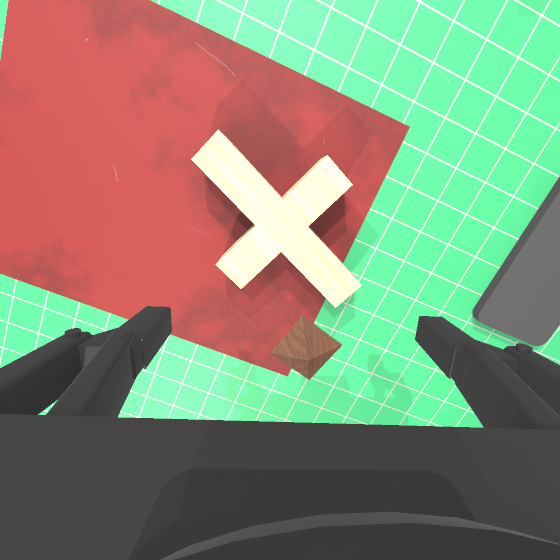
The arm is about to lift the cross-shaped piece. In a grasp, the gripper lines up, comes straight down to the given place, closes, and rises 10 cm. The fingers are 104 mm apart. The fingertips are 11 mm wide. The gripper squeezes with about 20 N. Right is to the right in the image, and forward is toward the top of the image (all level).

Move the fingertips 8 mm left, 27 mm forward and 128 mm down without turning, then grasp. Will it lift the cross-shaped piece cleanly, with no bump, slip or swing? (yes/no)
yes

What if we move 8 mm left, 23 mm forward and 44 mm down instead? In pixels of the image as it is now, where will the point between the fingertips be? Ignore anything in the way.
[276, 248]

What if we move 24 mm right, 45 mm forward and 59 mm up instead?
[431, 247]

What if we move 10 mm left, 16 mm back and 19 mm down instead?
[272, 337]

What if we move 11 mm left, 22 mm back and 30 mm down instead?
[270, 337]
